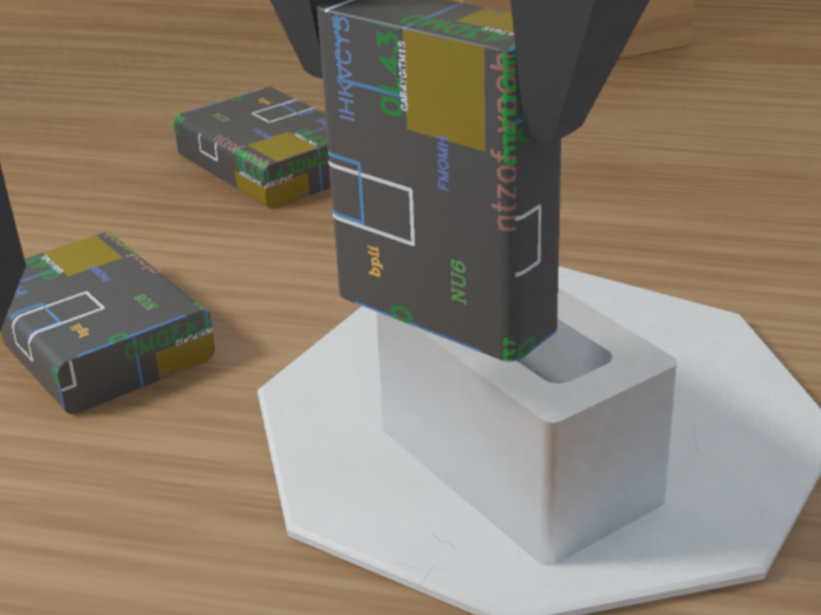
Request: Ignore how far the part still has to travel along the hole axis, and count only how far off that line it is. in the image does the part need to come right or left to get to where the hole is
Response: right
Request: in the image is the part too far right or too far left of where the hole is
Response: too far left
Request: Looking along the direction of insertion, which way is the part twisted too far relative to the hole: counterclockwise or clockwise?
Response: counterclockwise
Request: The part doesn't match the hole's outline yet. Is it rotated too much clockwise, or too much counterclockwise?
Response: It's rotated too much counterclockwise.
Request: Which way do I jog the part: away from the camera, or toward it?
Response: away
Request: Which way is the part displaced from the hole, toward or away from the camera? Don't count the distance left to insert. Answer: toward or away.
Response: toward
